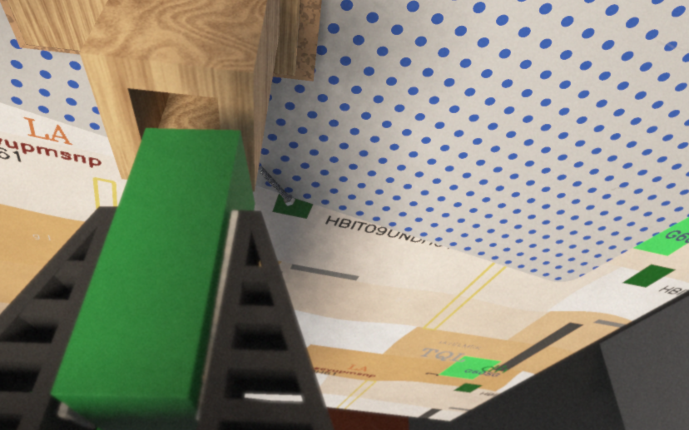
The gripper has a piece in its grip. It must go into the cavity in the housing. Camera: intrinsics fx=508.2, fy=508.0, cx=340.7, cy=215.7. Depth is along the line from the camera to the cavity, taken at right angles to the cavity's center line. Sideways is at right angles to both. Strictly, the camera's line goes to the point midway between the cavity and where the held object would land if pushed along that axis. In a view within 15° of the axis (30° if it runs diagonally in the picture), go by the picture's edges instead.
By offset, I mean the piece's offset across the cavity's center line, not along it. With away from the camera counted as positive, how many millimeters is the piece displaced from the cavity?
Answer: -10 mm

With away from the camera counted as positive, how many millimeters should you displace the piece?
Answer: 10 mm

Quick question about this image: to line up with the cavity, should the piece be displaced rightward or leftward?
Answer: It should be displaced leftward.

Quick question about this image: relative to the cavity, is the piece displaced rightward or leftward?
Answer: It's displaced rightward.

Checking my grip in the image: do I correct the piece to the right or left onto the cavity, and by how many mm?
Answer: Left, 6 mm

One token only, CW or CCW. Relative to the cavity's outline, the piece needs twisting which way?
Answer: CW

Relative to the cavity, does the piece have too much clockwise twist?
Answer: No.

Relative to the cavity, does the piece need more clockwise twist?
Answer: Yes.
